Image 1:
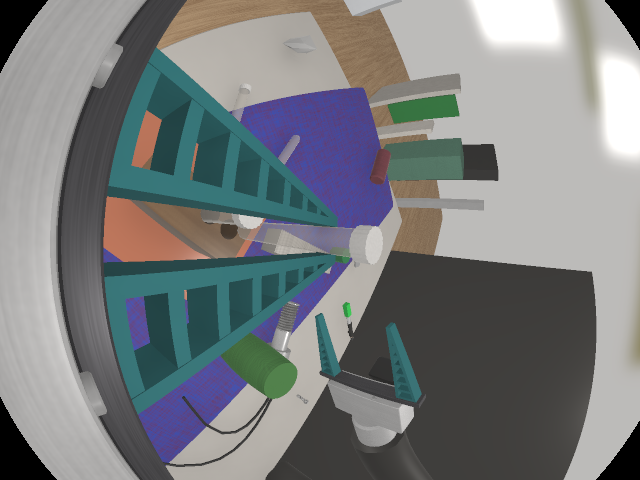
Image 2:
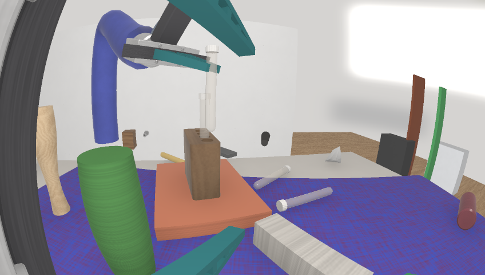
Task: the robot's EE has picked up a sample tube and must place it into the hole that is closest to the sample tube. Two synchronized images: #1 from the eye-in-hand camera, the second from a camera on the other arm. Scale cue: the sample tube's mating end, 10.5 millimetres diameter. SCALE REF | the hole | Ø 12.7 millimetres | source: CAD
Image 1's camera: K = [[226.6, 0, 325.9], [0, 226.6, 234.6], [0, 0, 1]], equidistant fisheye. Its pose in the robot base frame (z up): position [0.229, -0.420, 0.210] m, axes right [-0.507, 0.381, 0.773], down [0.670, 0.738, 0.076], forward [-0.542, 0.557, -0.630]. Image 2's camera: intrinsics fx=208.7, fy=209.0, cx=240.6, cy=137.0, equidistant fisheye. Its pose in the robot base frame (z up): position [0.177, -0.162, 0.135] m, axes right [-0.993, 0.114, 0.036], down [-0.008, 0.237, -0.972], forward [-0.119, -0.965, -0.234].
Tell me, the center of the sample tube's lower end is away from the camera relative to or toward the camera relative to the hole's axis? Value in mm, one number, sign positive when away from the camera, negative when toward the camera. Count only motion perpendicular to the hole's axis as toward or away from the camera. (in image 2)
-2.7

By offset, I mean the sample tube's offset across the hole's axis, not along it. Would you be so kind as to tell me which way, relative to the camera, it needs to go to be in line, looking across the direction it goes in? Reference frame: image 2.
Away from the camera
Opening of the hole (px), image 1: (229, 229)
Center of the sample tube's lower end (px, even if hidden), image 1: (242, 229)
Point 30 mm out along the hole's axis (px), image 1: (254, 232)
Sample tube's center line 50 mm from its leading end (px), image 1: (299, 236)
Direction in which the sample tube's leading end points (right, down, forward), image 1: [-0.77, -0.08, 0.63]
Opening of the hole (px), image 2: (207, 140)
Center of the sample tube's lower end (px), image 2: (210, 132)
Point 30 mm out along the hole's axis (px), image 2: (207, 111)
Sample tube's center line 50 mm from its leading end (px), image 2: (211, 82)
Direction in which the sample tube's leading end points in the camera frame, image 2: [-0.04, 0.97, 0.23]
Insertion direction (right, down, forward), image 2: [-0.04, 0.97, 0.23]
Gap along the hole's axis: 9.4 mm
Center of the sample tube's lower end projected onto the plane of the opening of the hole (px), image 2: (210, 141)
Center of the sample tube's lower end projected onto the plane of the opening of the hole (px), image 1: (235, 229)
